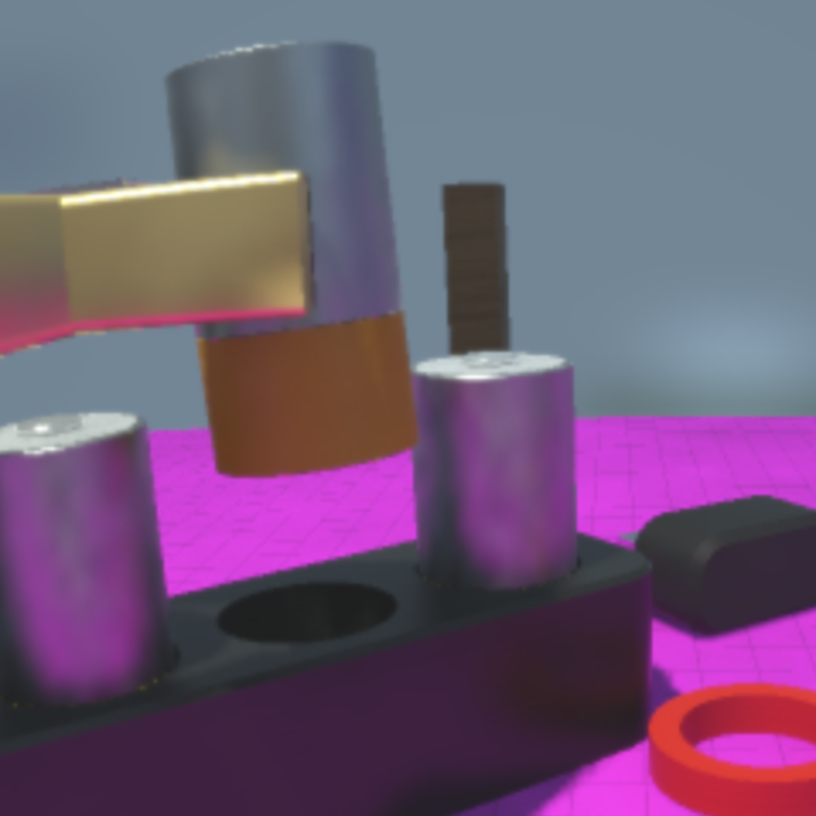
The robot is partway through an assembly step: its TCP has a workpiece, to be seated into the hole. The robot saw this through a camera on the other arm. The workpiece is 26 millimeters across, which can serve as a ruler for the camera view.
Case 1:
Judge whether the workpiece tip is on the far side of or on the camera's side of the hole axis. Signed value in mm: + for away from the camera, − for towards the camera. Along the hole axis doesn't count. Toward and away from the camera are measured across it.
-19
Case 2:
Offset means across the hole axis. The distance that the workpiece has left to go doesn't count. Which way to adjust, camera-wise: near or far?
Far.
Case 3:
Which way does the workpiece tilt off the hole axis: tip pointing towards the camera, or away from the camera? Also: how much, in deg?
towards, 2.3°
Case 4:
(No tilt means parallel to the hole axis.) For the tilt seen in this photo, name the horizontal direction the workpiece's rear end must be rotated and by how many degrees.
Right, 3.5°
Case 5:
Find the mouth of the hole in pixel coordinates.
(306, 610)
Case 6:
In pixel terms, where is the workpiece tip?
(317, 456)
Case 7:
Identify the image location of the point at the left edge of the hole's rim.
(216, 619)
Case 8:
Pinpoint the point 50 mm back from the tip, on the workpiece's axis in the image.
(269, 63)
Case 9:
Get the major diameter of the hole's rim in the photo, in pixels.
182 px
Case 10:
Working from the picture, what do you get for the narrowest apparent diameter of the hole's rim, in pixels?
60 px
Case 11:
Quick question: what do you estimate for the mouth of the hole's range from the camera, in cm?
17.1 cm
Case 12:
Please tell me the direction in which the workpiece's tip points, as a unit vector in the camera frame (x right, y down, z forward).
[0.10, 0.95, 0.29]
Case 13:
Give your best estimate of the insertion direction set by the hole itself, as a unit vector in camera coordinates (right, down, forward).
[0.04, 0.95, 0.32]
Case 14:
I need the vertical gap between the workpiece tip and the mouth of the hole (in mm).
27 mm
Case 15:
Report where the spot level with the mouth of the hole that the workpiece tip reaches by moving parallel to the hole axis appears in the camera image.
(334, 654)
